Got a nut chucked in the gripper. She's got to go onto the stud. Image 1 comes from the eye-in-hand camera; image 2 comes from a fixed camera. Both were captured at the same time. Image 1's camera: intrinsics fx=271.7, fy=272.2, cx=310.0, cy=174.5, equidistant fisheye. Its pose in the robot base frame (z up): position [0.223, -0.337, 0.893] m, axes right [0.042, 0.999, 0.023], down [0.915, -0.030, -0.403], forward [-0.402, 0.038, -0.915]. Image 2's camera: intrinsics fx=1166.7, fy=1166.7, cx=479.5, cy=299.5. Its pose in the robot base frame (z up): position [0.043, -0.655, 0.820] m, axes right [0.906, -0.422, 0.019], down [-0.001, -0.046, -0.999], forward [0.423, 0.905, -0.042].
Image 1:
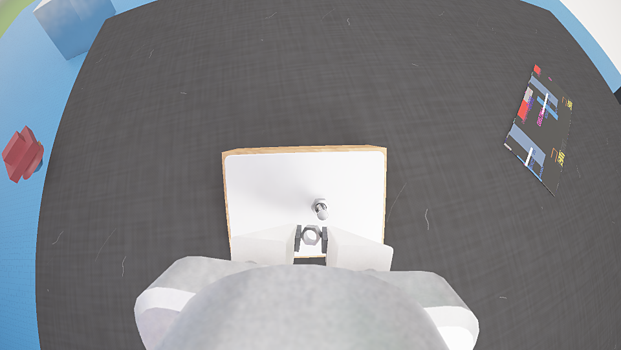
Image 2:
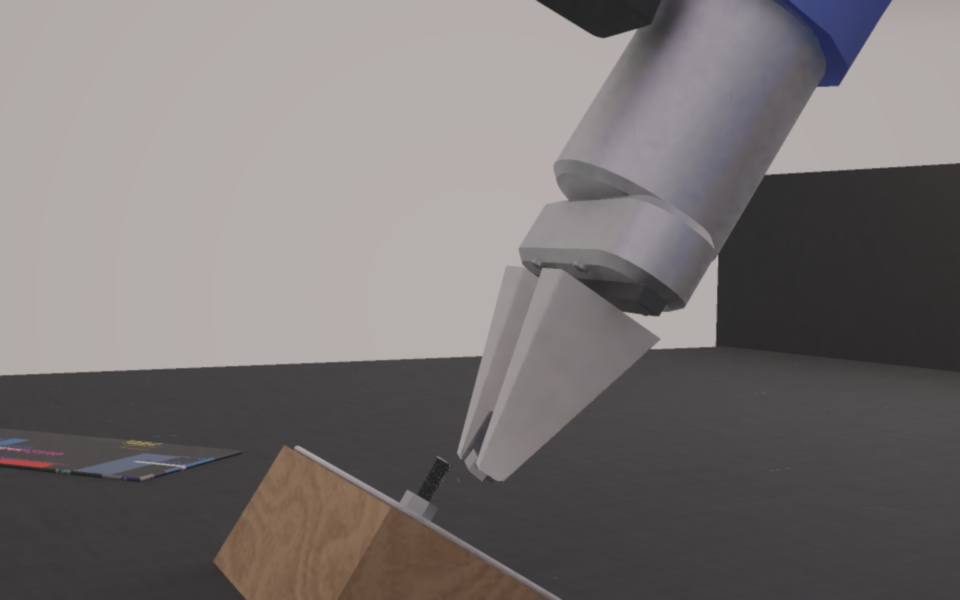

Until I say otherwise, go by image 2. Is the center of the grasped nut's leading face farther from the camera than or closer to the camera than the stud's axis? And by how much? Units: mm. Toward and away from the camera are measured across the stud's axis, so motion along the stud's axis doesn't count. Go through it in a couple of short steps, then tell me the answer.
Image 2: leading end at [478, 472], stud at [444, 460]
Image 1: leading end at [313, 233], stud at [322, 215]
Let g be the gap along the axis, d the offset away from image 2's camera, and s the offset to the right in image 2
s ≈ 10.7 mm
In image 2 it looks 2.0 mm out along the axis: 1.0 g - 0.06 d = 2.0
In image 1 it looks -7.7 mm across the axis (right is positive): 0.75 d - 0.66 s = -7.7
Solving: g = 1.9 mm, d = -0.9 mm
Answer: closer, 0.9 mm
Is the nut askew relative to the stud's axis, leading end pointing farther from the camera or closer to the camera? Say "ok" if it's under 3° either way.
farther
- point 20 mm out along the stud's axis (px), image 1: [326, 228]
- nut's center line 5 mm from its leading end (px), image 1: [310, 236]
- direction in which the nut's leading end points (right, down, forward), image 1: [0.31, -0.11, 0.94]
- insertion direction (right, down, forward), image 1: [-0.04, -0.15, 0.99]
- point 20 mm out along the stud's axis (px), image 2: [477, 405]
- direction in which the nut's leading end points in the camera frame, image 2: [-0.59, 0.80, 0.15]
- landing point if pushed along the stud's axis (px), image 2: [474, 478]
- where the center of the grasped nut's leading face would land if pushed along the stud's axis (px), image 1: [312, 232]
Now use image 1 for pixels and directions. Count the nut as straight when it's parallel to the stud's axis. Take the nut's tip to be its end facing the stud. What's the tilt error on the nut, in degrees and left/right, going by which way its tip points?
20° right
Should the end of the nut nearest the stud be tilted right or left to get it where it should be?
left
